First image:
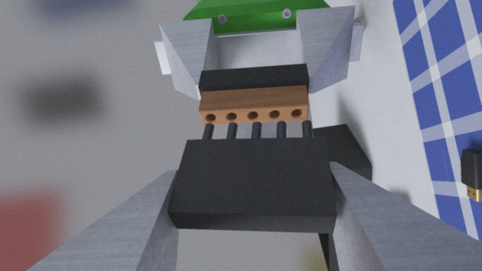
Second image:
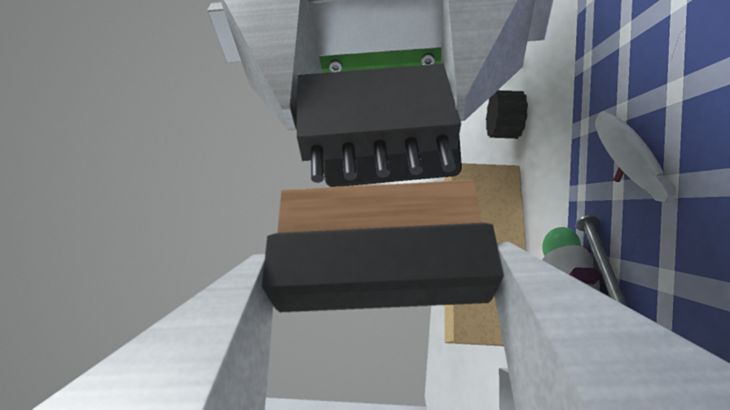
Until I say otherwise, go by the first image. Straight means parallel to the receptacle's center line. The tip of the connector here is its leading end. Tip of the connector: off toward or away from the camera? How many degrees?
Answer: Away, 2°
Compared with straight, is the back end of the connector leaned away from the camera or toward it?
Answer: Toward the camera
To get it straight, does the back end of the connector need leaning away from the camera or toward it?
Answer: Away from the camera
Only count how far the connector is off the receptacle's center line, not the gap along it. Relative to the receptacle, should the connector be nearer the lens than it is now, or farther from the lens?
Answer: Farther
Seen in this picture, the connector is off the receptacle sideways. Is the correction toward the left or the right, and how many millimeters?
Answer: Toward the left, 1.3 mm
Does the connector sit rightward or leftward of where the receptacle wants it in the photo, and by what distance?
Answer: Rightward, 1.3 mm
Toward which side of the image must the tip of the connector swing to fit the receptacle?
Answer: Left
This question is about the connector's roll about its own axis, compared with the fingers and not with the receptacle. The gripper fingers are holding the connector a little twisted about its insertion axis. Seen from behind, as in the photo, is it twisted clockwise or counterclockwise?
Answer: Counterclockwise
